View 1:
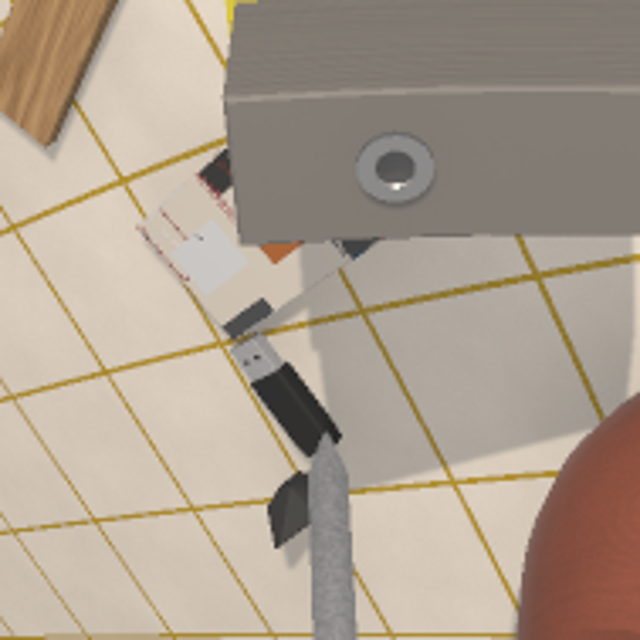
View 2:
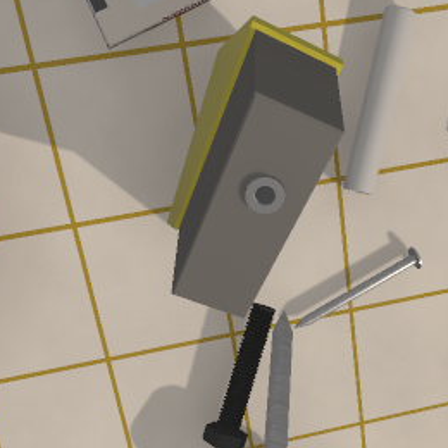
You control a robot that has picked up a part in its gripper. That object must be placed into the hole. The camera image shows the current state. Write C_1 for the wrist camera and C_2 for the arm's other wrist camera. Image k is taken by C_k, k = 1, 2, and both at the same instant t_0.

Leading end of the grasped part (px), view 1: [326, 434]
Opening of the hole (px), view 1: [395, 169]
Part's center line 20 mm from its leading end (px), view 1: [331, 554]
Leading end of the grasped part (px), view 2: [283, 312]
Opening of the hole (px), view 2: [265, 196]
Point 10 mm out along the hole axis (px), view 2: [265, 214]
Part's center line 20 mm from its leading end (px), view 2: [280, 371]
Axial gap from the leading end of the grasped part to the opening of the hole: 66.1 mm
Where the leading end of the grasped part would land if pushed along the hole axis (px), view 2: [280, 164]
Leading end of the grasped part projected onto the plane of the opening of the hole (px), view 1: [324, 172]
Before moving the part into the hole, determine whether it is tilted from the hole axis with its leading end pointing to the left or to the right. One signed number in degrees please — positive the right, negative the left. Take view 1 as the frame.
-1
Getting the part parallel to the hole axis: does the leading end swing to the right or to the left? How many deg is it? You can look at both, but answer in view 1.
1° right
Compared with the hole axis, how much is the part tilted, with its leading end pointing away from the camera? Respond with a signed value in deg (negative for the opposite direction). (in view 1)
-3
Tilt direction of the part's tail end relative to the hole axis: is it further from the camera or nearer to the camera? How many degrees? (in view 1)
3° further
